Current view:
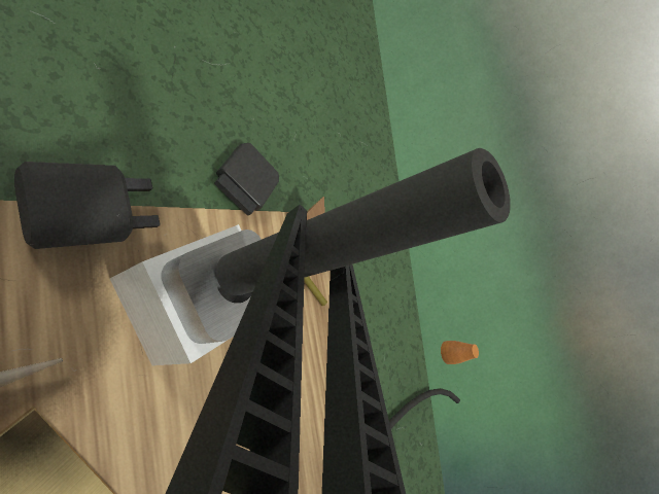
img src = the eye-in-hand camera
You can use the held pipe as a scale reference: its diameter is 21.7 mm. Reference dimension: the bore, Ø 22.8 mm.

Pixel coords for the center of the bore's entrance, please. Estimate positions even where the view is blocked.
(236, 280)
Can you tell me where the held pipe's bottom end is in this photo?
(235, 273)
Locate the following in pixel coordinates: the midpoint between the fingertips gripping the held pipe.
(319, 231)
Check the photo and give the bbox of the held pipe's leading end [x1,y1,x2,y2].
[216, 252, 253, 295]
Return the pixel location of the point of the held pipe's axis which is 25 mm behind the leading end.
(265, 263)
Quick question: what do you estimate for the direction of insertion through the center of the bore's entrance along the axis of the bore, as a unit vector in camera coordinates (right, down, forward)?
[-0.70, 0.22, 0.68]
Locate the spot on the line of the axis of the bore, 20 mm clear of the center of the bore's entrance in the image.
(259, 273)
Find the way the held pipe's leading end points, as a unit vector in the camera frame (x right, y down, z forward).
[-0.69, 0.23, 0.68]
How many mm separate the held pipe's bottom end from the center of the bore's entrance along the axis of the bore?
1 mm
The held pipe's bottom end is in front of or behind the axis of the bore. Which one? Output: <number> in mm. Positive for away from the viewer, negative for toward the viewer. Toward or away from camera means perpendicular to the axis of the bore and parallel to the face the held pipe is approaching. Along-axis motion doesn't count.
0
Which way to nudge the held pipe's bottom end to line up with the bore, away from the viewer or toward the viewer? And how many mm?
0 mm
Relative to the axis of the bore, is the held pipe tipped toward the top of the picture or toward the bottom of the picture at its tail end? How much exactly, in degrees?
1 degree up
